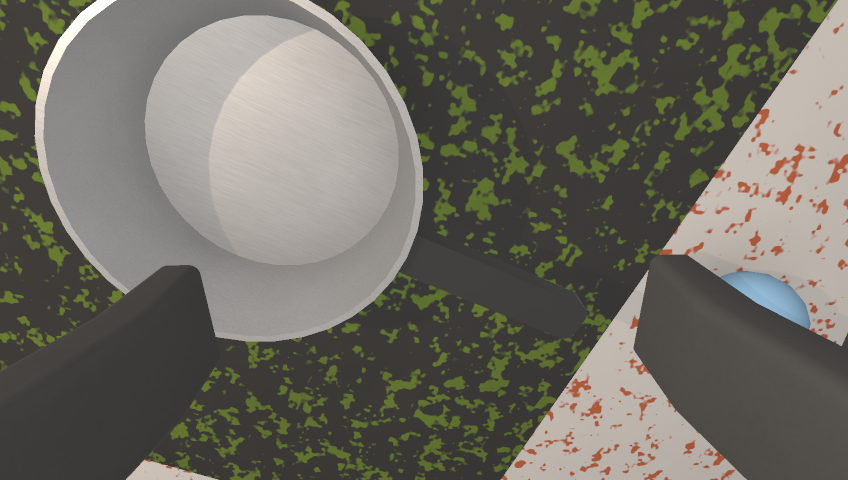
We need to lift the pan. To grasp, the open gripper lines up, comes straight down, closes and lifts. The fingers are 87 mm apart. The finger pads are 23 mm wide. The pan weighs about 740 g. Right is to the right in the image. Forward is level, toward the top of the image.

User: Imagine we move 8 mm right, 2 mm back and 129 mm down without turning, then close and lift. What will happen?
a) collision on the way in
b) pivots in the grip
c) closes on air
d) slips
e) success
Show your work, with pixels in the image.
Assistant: Open fingertips: [345, 162] and [535, 158]
Their height above the table: 56 mm
Way in: clear.
The fingers overlap it by 8 mm from their tips.
Width at the pads: 5 mm
Once gripped, the pads press on it about 5° from head-on.
Weight: about 740 g
Center of mass: [272, 166], 77 mm horizontally from the middle of where it's gripped
That's more twist than the pads can resist.
Answer: b

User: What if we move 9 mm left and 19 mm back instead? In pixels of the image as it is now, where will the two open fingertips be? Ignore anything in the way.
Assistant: [185, 392] and [583, 383]

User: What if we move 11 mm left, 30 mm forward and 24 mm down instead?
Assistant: [180, 145] and [570, 136]

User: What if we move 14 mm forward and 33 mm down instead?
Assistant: [253, 198] and [595, 190]

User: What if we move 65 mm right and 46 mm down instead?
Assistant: [497, 228] and [794, 222]

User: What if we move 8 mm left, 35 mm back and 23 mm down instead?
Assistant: [241, 377] and [553, 370]

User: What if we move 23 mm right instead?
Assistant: [325, 315] and [755, 306]

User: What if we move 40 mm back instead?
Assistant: [242, 460] and [609, 452]

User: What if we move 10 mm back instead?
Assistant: [219, 355] and [632, 346]
